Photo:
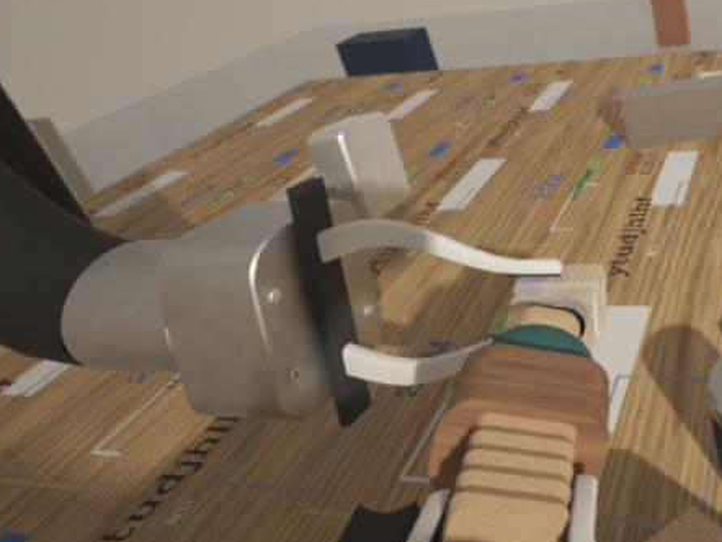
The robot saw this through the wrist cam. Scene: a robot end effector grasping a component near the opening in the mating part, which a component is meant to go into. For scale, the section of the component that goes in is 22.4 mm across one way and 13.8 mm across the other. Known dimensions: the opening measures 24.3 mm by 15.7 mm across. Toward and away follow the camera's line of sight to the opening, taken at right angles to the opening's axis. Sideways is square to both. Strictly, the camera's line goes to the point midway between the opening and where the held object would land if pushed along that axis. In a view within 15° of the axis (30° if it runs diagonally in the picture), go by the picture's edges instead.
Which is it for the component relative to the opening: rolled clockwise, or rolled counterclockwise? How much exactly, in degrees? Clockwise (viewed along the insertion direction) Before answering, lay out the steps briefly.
Across its tip, its midline runs from (516, 320) to (577, 331)
Matched to the opening, that would run from (515, 328) to (578, 323)
So it's rolled about 16° clockwise
=> Clockwise, 16°
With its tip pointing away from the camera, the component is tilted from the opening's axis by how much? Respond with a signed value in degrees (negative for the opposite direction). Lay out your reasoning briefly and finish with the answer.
If it were straight, the component would be seen about 36° from end-on
It's seen about 33° from end-on
Its tail end leans 36 - 33 = 3° closer to the camera, so its tip points farther from the camera
=> 3
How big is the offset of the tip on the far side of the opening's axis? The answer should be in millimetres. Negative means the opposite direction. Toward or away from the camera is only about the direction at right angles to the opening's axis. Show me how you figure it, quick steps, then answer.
Tip at (547, 325), opening at (552, 326)
Gap along the axis ≈ 16.9 mm
Pushed straight in, it lands at (557, 298)
Its miss has a component of 28.1 px closer to the camera
Scale that way ≈ 2.42 px/mm
Offset = 28.1 / 2.42 = 11.6 mm
=> -11.6
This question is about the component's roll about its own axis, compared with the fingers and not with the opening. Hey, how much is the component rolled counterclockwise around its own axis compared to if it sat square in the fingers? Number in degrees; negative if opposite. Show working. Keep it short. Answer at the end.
Across its tip, its midline runs from (516, 320) to (577, 331)
Square in the fingers, that would run from (515, 328) to (578, 323)
So it's rolled about 16° clockwise
=> -16
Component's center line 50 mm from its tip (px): (523, 437)
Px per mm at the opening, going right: 2.7
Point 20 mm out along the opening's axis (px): (539, 361)
